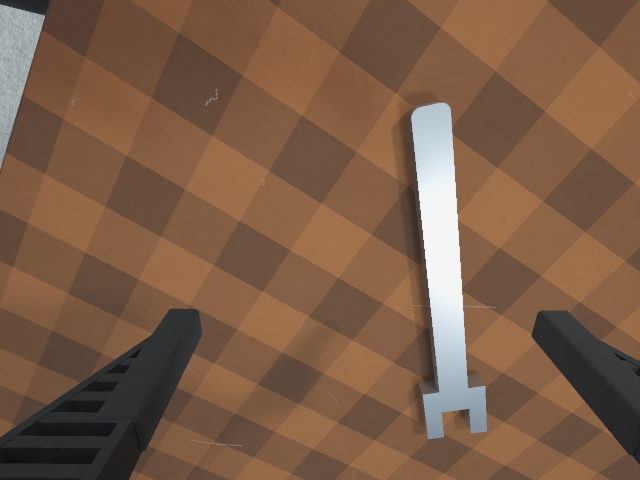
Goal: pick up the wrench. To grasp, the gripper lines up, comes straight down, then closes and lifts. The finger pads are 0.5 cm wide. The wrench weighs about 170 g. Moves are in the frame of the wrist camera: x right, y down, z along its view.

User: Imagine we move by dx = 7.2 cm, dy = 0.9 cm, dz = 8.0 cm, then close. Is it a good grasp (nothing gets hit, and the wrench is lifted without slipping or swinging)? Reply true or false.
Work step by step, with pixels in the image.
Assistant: Open fingertips: (417, 300) and (587, 301)
Their height above the table: 0.4 cm
Way in: clear.
The fingers overlap it by 0.5 cm from their tips.
Width at the pads: 1.4 cm
Once gripped, the pads press on it head-on.
Weight: about 170 g
Center of mass: (444, 312), 0.6 cm horizontally from the middle of where it's gripped
The pads can hold that.
Answer: true

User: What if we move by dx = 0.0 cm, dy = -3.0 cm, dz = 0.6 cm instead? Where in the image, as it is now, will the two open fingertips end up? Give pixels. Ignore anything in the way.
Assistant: (209, 195) and (519, 195)

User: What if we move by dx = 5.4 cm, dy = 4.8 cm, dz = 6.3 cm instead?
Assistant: (384, 405) and (574, 406)
